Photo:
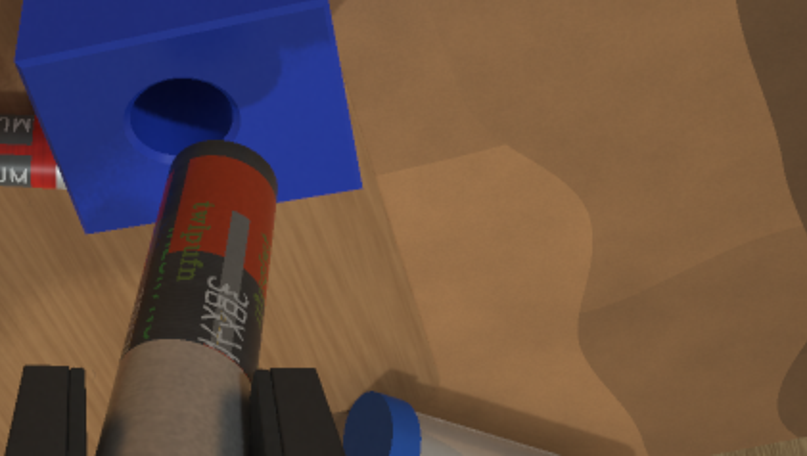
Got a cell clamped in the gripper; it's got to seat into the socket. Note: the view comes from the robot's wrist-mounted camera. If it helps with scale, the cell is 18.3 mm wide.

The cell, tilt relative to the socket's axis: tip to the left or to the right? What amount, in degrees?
right, 11 deg
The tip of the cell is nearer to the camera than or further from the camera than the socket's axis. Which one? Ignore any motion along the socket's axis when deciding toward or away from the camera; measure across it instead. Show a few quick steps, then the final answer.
Tip at (222, 182), socket at (181, 122)
Gap along the axis ≈ 21.2 mm
Pushed straight in, it lands at (213, 100)
Its miss has a component of 20.2 px nearer to the camera
Scale that way ≈ 4.03 px/mm
Offset = 20.2 / 4.03 = 5.0 mm
Answer: nearer
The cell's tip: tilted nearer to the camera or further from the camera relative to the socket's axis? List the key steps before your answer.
If it were straight, the cell would be seen about 45° from end-on
It's seen about 40° from end-on
Its rear end leans 45 - 40 = 5° nearer to the camera, so its tip points further from the camera
Answer: further
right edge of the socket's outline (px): (233, 118)
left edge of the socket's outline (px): (130, 126)
